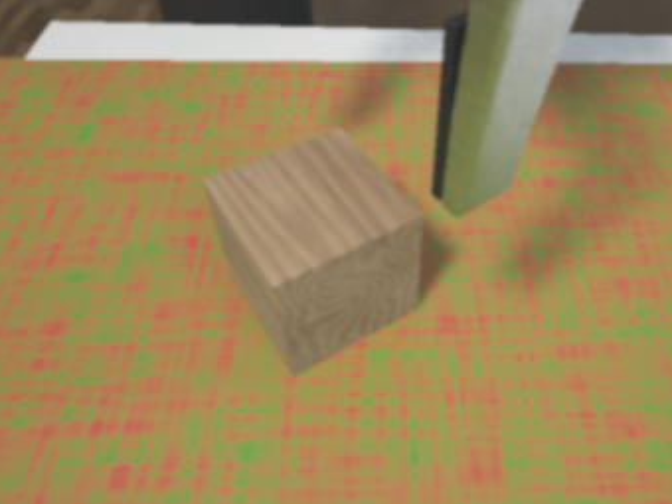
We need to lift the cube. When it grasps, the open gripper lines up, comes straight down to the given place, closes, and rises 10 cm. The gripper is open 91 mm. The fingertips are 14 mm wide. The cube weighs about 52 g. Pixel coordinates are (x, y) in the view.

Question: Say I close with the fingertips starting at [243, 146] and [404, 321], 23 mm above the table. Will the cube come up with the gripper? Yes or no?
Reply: Yes
